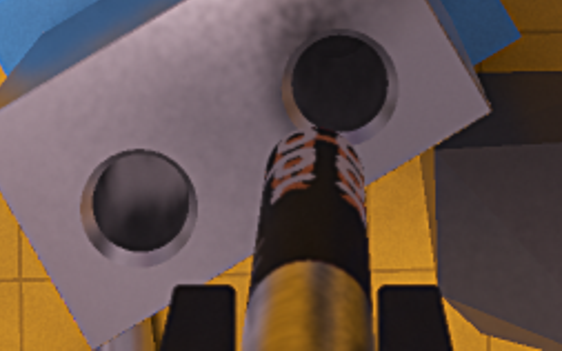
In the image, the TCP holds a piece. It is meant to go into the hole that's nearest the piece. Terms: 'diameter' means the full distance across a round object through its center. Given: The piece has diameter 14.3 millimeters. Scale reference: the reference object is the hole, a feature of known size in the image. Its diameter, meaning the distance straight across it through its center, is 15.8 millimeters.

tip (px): (314, 175)
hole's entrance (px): (340, 87)
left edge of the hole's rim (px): (291, 90)
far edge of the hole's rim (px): (342, 137)
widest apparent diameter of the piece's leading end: 100 px
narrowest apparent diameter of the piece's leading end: 97 px
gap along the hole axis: 13 mm
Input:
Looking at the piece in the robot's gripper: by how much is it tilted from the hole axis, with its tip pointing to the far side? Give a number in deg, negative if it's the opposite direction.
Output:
0
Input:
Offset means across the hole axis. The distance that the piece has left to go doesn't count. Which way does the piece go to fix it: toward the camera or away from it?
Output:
Toward the camera, 7 mm.
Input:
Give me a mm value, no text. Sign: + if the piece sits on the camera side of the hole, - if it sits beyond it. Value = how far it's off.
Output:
-7
